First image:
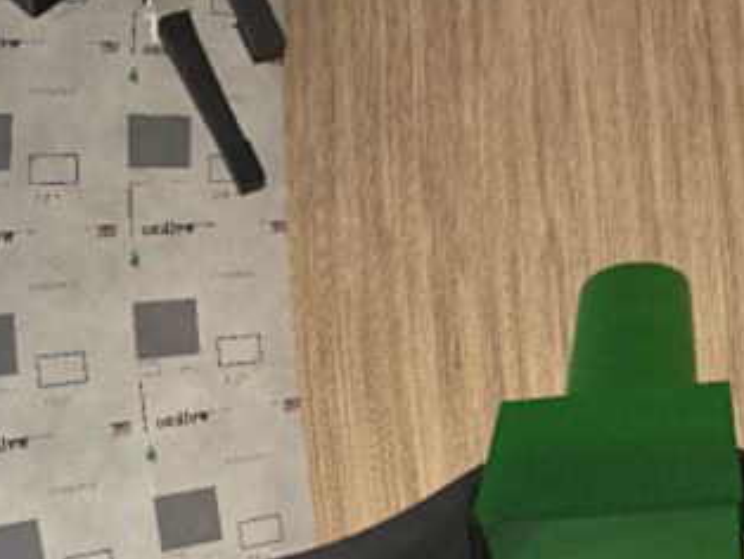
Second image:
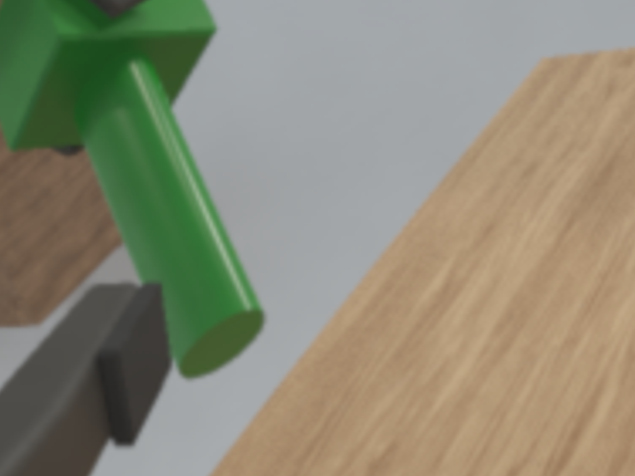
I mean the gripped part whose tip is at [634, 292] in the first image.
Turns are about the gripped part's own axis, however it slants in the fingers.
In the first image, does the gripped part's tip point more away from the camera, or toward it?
Away

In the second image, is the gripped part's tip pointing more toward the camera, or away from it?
Toward

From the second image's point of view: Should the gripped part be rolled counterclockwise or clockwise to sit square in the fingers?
Counterclockwise
